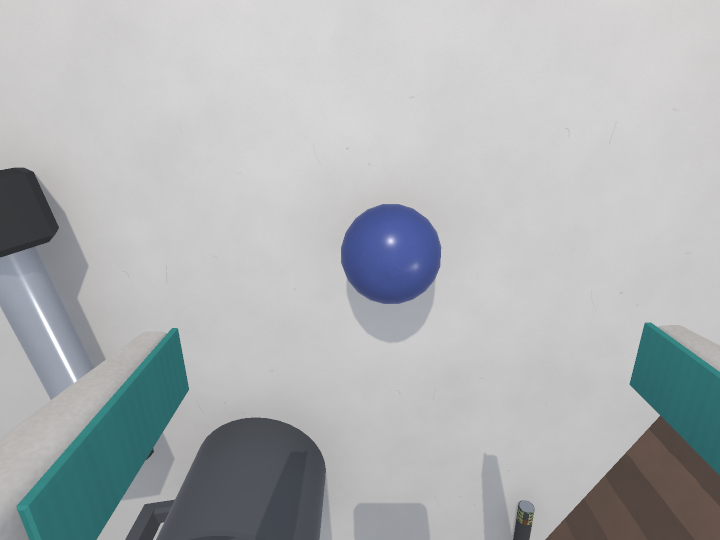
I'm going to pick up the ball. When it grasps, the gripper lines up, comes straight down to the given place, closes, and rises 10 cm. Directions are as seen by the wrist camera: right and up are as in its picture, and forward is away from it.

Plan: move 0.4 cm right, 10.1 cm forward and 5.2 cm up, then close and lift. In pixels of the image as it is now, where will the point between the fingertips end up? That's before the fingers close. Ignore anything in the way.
(393, 197)

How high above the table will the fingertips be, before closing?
2.9 cm

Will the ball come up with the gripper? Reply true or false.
false

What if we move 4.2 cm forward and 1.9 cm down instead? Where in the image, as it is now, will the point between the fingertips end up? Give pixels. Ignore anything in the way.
(393, 388)

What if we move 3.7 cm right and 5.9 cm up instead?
(580, 80)

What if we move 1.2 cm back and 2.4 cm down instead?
(416, 497)

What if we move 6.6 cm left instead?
(100, 356)
